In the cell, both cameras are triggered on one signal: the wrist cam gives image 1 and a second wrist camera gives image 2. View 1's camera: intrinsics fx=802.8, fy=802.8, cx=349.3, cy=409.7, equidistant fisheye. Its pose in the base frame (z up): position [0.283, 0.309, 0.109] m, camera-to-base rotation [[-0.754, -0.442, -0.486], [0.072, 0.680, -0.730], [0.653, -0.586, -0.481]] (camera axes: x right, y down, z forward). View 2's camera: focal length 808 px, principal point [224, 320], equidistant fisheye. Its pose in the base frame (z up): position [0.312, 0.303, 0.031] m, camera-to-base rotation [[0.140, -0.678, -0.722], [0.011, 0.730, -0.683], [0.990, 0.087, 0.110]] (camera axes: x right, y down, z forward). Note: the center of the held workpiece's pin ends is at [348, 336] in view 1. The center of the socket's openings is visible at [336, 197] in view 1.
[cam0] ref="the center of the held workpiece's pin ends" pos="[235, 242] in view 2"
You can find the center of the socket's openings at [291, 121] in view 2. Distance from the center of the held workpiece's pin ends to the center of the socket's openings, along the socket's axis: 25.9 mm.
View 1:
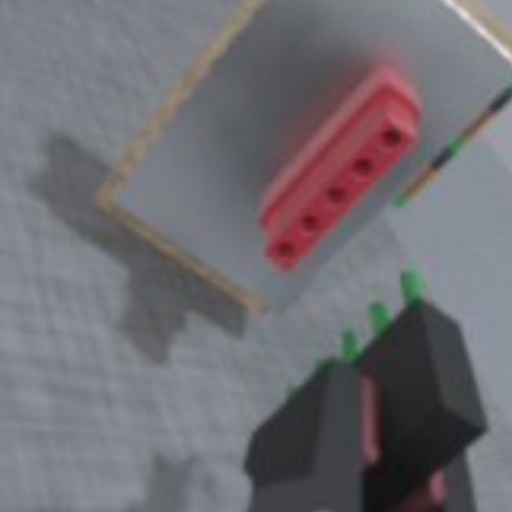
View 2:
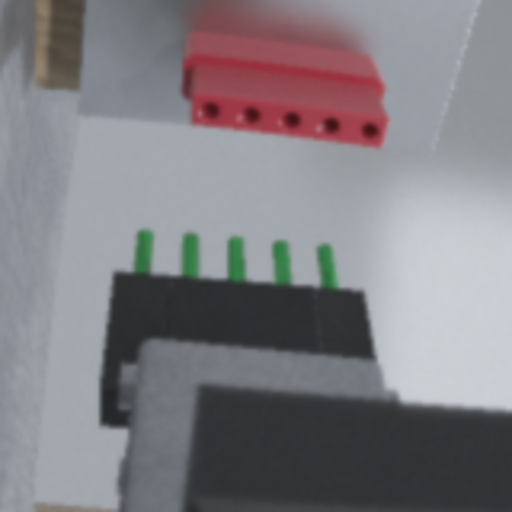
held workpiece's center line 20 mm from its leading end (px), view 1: [357, 413]
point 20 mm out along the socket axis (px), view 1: [335, 245]
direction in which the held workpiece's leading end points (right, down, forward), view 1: [-0.07, -0.68, 0.73]
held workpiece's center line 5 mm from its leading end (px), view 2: [236, 261]
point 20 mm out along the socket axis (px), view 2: [301, 175]
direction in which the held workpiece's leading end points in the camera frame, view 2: [-0.01, -0.73, 0.69]
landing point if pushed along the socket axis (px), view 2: [231, 166]
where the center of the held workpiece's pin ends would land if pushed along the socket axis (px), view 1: [347, 265]
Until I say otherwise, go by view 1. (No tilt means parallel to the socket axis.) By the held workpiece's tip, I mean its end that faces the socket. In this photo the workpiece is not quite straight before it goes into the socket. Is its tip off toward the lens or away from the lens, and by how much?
Toward the lens, 3°
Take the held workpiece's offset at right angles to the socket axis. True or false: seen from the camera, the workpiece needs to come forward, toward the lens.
True
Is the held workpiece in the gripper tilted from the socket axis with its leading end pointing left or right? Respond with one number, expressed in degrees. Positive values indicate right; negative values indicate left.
-3
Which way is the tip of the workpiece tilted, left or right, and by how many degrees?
Left, 3 degrees
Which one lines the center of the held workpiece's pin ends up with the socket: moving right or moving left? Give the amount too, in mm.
2.4 mm left
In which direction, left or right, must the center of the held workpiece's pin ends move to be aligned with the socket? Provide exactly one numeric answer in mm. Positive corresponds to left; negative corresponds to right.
2.4
